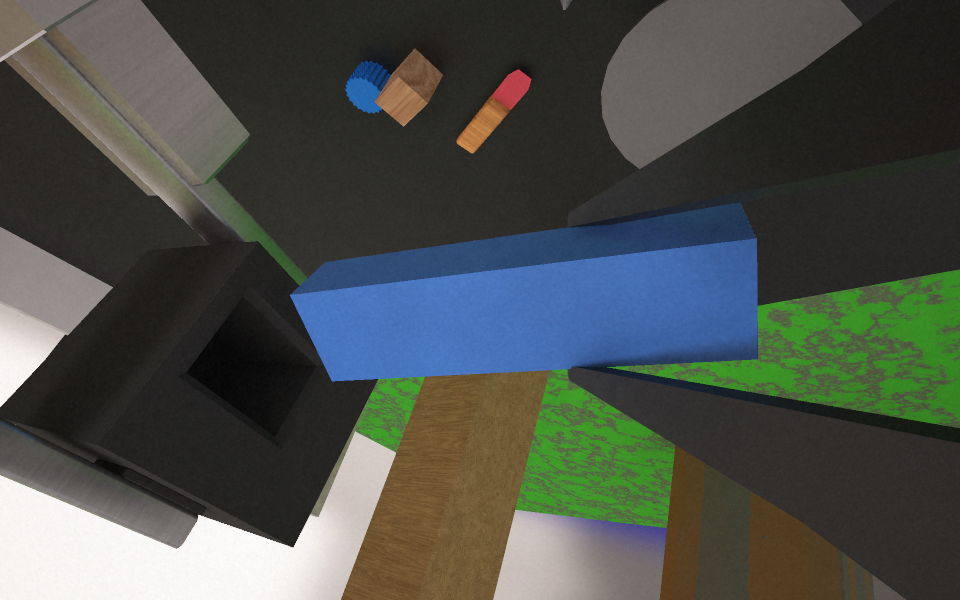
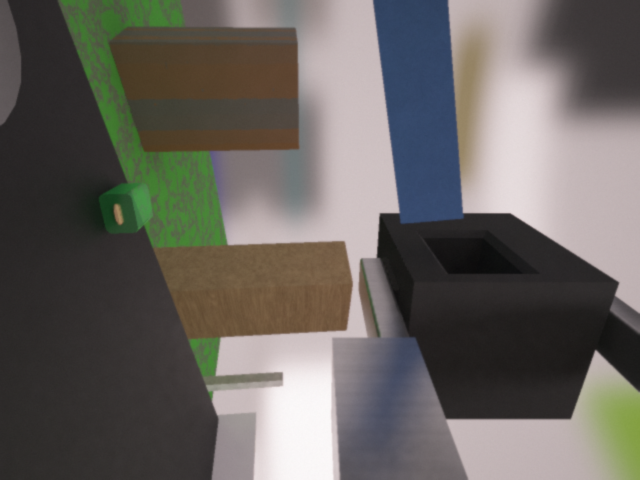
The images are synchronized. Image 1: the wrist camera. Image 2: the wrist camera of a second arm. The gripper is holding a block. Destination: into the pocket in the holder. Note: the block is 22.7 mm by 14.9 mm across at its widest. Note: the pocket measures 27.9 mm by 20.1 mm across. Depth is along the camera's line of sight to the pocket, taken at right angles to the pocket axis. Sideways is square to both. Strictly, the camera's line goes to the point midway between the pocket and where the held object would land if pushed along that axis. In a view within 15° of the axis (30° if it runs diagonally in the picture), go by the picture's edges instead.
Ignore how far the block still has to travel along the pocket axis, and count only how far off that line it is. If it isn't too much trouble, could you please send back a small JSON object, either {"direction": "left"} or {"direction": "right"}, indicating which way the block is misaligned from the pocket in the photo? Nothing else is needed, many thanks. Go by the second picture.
{"direction": "left"}
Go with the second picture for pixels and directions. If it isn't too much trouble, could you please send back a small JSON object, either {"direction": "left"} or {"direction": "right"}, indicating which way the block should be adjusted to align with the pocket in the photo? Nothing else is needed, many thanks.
{"direction": "right"}
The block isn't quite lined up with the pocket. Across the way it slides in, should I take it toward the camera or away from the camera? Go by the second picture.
away
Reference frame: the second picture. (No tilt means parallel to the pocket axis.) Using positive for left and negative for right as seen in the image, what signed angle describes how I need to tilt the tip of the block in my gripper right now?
11.6°
